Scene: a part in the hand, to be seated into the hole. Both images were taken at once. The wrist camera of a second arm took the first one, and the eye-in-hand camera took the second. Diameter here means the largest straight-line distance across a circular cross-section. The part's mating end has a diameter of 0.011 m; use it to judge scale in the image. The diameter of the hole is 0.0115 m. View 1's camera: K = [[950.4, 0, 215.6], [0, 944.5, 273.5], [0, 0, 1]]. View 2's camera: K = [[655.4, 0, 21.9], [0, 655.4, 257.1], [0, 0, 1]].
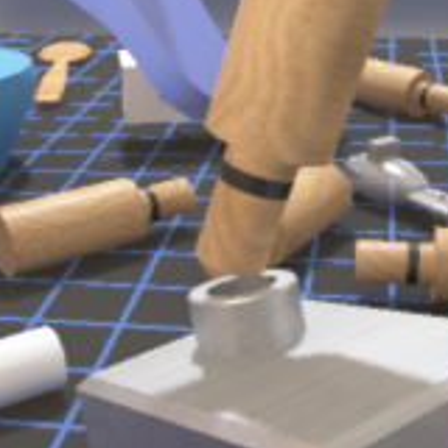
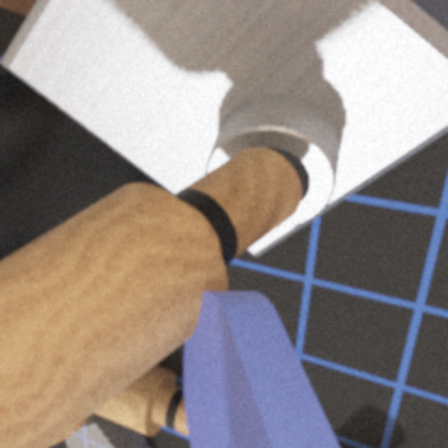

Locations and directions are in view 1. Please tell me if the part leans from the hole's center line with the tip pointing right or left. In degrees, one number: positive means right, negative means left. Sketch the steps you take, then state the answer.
Tip at [229, 262]
30 mm back along its center line: [289, 75]
If it were straight, that would be at [190, 67]
The difference has a component of 94.5 px right
At about 6.92 px/mm, that's 94.5 / 6.92 = 13.7 mm
Its rear end leans asin(13.7 / 30) = 27° that way, so its tip points left
So: -27
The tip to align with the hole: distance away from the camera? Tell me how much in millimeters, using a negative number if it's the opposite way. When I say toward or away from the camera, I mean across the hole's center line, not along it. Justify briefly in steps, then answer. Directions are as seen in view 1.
View 1: tip at [229, 262], hole at [241, 285]
View 2: tip at [267, 183], hole at [267, 181]
Let g be the gap along the axis, d the offset away from view 1's camera, and s the offset to the right in view 1
s ≈ -1.2 mm
In view 1 it looks 3.8 mm out along the axis: 0.97 g + 0.24 d = 3.8
In view 2 it looks 0.2 mm out along the axis: 0.6 g + 0.75 d + 0.3 s = 0.2
Solving: g = 4.7 mm, d = -3.0 mm
So: 3.0
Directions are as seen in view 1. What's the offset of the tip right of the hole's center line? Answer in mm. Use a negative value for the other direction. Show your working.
Tip at [229, 262], hole at [241, 285]
Gap along the axis ≈ 4.6 mm
Pushed straight in, it lands at [235, 291]
Its miss has a component of 7.7 px left
Scale that way ≈ 6.4 px/mm
Offset = 7.7 / 6.4 = 1.2 mm
So: -1.2
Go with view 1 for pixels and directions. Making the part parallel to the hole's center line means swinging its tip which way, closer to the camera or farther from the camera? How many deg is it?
closer, 10°
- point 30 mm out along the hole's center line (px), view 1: [204, 96]
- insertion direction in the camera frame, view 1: [0.19, 0.96, 0.22]
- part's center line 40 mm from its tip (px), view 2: [35, 342]
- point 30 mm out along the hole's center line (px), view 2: [226, 338]
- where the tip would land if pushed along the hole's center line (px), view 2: [272, 163]
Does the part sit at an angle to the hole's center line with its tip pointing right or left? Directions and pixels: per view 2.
right
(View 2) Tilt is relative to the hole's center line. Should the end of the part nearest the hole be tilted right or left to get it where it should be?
left
